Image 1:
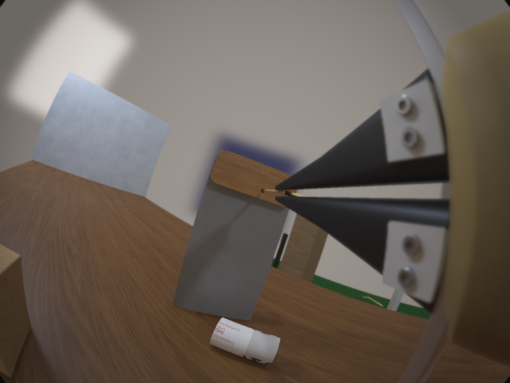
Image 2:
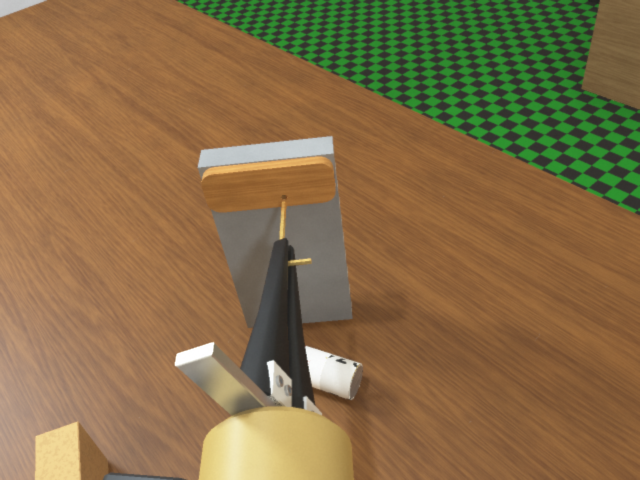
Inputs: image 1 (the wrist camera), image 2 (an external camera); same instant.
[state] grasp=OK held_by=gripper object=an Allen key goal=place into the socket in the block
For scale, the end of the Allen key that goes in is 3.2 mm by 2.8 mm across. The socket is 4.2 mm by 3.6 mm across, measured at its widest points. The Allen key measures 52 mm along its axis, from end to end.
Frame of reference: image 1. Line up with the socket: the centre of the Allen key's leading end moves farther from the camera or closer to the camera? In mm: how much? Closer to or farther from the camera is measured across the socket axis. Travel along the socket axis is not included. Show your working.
Image 1: tip at [264, 190], socket at [262, 191]
Image 2: tip at [284, 202], socket at [284, 197]
Let g be the gap along the axis, d the offset away from image 1's camera, and s the offset downward in image 1
s ≈ 0.0 mm
In image 1 it looks 1.8 mm out along the axis: 0.3 g + 0.95 d = 1.8
In image 2 it looks 3.5 mm out along the axis: 0.64 g - 0.4 d + 0.66 s = 3.5
Solving: g = 5.6 mm, d = 0.1 mm
Final answer: 0.1 mm closer
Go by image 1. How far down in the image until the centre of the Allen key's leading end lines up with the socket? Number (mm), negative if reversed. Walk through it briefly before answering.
Tip at [264, 190], socket at [262, 191]
Gap along the axis ≈ 5.5 mm
Pushed straight in, it lands at [263, 191]
Its miss has a component of 0.0 px up in the image
Scale that way ≈ 1.09 px/mm
Offset = 0.0 / 1.09 = 0.0 mm
Final answer: 0.0
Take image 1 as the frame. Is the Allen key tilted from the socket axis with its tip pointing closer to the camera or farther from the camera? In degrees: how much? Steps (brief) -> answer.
Tip at [264, 190]
50 mm back along its center line: [285, 192]
If it were straight, that would be at [288, 189]
The difference has a component of 3.2 px closer to the camera
At about 1.4 px/mm, that's 3.2 / 1.4 = 2.3 mm
Its back end leans asin(2.3 / 50) = 3° that way, so its tip points farther from the camera
Final answer: 3° farther
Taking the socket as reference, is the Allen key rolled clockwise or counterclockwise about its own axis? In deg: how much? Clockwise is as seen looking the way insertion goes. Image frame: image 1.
Hard to tell from this view: probably between 29° clockwise and 25° counterclockwise. A closer look or another angle would help.
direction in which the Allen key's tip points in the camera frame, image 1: [-0.22, -0.03, 0.98]
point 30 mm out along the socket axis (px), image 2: [283, 229]
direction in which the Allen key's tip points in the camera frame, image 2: [0.00, -0.72, 0.69]
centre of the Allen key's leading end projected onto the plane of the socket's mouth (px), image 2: [284, 197]
